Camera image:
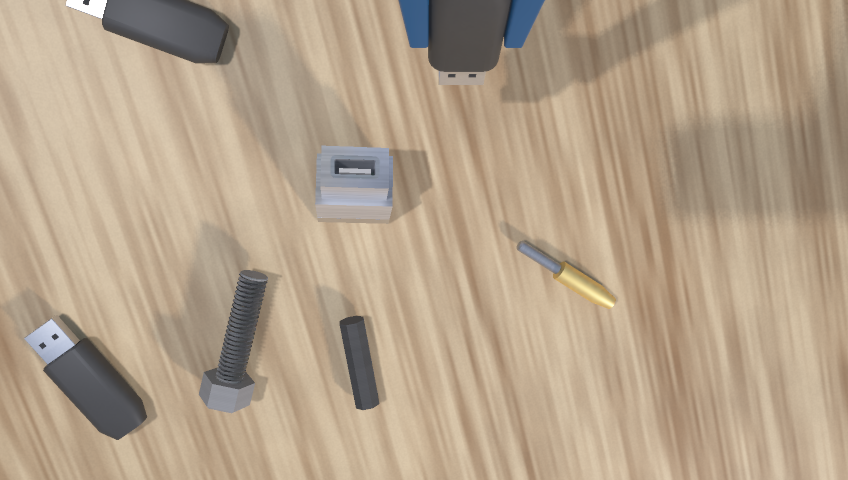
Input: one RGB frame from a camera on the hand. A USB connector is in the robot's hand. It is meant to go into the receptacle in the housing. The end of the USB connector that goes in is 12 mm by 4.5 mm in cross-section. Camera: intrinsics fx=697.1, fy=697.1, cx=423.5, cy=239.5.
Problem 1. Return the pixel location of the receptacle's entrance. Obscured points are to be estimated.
(355, 167)
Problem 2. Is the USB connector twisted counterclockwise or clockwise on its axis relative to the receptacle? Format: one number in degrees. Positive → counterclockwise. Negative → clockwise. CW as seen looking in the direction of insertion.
0
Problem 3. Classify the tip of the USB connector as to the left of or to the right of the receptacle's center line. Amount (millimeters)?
23.7 mm right
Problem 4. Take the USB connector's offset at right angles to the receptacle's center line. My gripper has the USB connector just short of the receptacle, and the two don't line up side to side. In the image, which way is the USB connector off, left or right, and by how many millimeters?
Right, 23.7 mm
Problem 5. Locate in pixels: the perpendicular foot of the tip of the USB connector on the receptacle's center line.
(356, 128)
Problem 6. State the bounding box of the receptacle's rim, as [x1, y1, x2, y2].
[334, 158, 375, 175]
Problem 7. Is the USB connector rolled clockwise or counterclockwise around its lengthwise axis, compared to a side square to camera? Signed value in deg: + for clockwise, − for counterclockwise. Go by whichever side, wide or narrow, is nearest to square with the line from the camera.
-7
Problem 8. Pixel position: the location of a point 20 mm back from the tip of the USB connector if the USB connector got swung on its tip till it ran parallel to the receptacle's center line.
(474, 40)
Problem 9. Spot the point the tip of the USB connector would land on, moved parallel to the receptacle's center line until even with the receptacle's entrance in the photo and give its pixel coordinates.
(444, 122)
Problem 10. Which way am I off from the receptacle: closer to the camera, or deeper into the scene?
Deeper into the scene.
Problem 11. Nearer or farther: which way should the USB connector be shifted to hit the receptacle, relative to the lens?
Nearer
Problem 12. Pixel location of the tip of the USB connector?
(460, 77)
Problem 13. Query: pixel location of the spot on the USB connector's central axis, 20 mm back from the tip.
(465, 39)
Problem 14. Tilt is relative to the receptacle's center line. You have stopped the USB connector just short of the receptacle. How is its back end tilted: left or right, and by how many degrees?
Left, 6°
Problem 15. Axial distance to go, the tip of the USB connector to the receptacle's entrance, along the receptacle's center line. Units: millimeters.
31.3 mm
